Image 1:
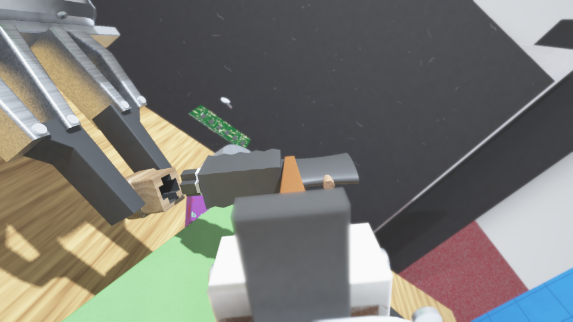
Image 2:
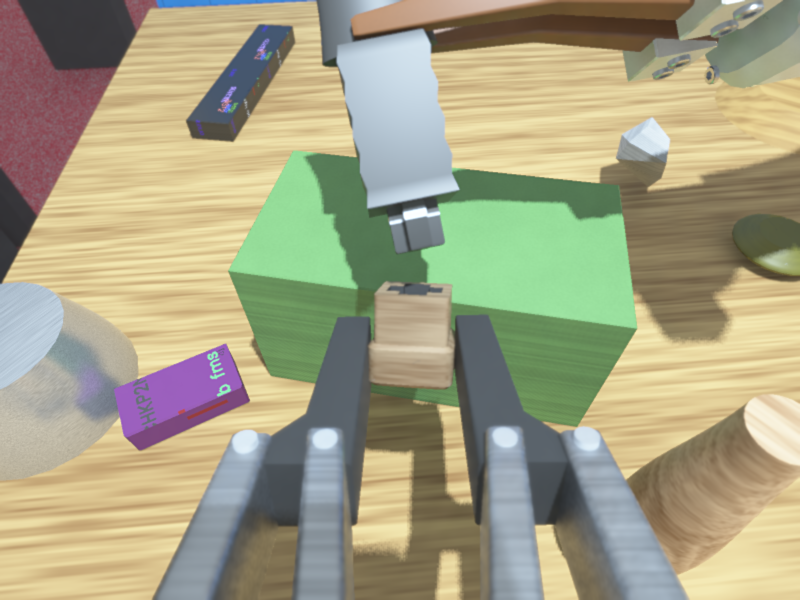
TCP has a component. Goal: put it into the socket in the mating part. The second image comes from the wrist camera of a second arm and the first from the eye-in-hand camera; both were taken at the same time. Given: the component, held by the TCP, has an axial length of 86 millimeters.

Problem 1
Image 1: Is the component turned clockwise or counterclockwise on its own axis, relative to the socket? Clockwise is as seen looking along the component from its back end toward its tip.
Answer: counterclockwise
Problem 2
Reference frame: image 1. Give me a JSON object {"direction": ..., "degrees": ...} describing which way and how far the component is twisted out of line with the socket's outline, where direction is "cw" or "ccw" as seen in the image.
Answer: {"direction": "ccw", "degrees": 11}
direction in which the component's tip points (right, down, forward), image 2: [0.20, 0.98, 0.05]
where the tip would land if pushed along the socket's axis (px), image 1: (167, 186)
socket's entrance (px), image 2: (415, 289)
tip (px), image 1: (184, 183)
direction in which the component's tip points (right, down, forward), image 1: [-1.00, 0.10, 0.02]
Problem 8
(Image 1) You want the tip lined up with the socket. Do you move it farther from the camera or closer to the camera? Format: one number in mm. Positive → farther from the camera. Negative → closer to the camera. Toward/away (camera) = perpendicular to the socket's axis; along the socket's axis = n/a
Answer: +1.7
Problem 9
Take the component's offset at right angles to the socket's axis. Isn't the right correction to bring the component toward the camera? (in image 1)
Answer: No
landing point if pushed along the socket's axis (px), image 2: (419, 290)
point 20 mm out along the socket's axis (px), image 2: (416, 213)
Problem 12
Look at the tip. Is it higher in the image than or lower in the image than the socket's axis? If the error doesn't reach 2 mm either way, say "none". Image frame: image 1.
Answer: none
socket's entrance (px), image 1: (169, 188)
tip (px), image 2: (420, 249)
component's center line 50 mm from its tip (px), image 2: (380, 55)
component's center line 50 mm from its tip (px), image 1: (281, 174)
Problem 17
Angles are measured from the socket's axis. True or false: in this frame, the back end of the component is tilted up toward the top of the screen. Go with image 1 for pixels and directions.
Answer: False
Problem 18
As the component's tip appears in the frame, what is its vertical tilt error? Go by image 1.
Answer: Tip tilted up
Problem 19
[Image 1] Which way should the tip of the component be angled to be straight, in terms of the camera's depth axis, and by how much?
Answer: Away from the camera, 15°
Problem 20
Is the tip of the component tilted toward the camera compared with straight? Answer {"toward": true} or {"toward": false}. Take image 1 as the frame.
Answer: {"toward": true}
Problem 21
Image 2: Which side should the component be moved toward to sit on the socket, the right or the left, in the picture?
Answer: left
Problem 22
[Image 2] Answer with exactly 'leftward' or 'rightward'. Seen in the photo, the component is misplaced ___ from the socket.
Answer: rightward
